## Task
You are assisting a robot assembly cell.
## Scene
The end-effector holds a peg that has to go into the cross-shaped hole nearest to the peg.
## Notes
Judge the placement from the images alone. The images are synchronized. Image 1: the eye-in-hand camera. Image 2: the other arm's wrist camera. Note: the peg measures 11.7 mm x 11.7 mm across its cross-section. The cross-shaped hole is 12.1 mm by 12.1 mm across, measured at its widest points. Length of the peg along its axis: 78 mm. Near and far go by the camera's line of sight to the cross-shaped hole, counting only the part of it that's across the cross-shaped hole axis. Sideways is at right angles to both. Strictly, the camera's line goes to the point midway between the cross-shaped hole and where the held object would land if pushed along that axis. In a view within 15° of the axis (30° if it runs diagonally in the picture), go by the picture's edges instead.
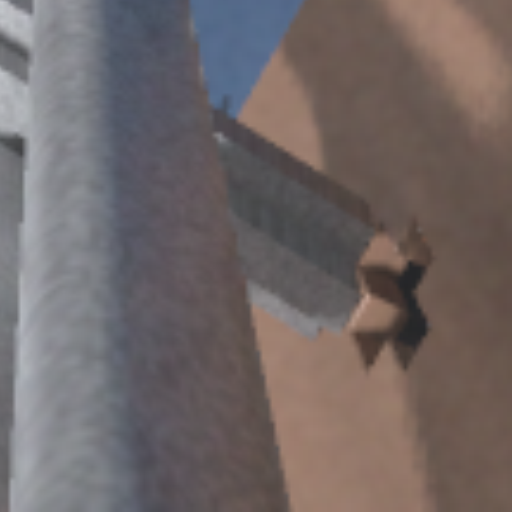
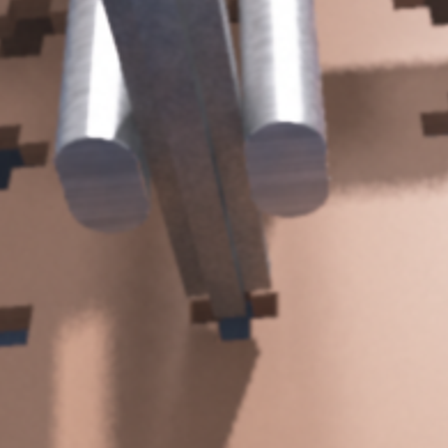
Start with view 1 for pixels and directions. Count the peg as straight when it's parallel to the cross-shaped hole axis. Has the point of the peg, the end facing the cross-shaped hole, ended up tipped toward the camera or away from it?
Toward the camera
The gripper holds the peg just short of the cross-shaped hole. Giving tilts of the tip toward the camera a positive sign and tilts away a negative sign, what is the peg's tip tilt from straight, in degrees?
+12°
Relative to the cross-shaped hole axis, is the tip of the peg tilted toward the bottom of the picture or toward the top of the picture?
Down
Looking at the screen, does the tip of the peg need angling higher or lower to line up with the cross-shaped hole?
Higher
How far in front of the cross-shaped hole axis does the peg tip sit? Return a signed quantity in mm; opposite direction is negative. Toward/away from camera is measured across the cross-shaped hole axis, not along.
-0.1
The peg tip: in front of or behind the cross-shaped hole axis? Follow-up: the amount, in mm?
Behind, 0.1 mm
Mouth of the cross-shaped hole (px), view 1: [389, 293]
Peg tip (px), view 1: [343, 271]
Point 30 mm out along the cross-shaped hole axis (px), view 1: [117, 169]
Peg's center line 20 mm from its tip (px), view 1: [157, 155]
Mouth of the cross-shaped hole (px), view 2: [233, 307]
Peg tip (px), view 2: [229, 281]
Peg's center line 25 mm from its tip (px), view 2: [203, 170]
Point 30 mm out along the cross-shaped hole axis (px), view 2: [203, 137]
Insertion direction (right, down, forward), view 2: [0.03, 0.71, 0.71]
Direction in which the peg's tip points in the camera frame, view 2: [0.01, 0.52, 0.85]
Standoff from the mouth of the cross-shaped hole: 5.2 mm
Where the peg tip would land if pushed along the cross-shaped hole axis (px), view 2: [233, 308]
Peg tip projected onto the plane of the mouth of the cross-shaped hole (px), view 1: [389, 292]
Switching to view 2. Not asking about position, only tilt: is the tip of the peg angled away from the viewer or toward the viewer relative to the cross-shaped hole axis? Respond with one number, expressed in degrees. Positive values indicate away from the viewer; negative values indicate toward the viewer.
13
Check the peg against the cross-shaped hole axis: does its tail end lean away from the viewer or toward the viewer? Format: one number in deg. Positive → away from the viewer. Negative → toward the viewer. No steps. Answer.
-13
